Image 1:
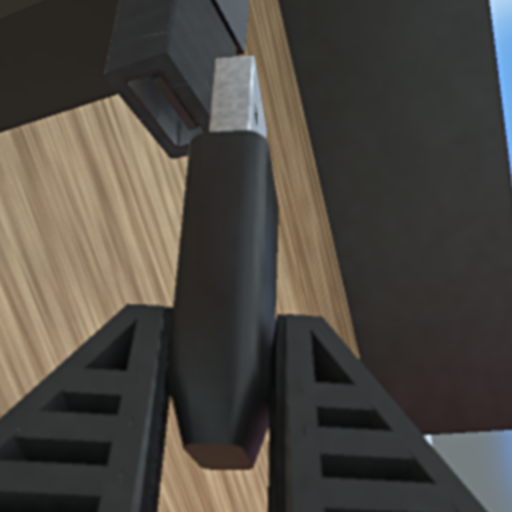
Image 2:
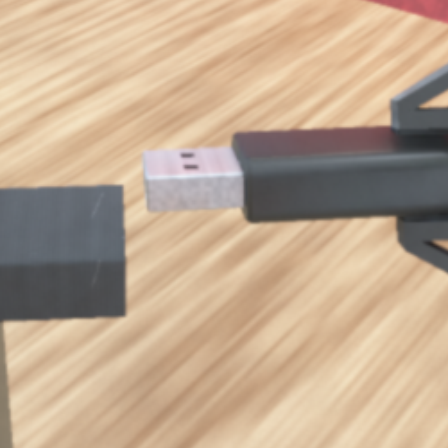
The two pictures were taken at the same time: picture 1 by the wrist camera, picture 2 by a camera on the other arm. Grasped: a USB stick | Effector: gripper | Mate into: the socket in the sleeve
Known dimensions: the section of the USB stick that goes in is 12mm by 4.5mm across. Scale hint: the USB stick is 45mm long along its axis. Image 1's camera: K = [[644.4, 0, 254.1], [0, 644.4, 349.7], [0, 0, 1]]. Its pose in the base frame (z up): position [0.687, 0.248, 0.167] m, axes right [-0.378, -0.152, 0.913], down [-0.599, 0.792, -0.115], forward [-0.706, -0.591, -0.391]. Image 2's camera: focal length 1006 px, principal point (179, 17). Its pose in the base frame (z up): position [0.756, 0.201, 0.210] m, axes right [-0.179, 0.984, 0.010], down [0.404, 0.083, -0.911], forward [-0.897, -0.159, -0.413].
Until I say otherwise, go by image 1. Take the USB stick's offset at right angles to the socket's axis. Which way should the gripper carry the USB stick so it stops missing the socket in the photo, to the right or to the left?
It should carry it to the left.
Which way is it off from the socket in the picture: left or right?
Right
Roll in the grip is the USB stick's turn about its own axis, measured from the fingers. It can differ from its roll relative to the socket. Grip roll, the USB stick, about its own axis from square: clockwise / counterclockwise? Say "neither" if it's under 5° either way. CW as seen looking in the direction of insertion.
Counterclockwise
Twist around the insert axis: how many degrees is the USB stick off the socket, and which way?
16°, clockwise
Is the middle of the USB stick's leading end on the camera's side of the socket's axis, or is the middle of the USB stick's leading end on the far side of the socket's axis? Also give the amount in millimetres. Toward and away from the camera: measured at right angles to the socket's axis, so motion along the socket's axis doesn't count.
Camera's side, 7 mm
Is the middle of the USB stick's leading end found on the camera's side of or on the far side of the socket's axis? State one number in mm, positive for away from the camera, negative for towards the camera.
-7
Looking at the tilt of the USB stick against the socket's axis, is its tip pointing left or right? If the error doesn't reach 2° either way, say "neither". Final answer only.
neither
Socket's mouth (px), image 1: (169, 111)
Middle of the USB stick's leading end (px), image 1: (242, 95)
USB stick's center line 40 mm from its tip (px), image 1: (222, 411)
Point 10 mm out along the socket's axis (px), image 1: (160, 172)
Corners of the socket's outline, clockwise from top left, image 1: (126, 82), (160, 70), (208, 138), (176, 146)
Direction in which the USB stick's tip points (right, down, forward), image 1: [0.04, -0.92, 0.40]
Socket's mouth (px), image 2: (124, 248)
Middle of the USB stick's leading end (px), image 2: (144, 180)
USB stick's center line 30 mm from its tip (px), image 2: (378, 169)
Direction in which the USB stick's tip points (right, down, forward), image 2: [-1.00, 0.03, -0.07]
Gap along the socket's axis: 3 mm
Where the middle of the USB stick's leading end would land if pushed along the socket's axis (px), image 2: (124, 180)
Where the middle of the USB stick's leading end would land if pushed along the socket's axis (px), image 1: (243, 79)
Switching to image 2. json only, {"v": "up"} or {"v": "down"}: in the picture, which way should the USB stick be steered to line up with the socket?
{"v": "down"}
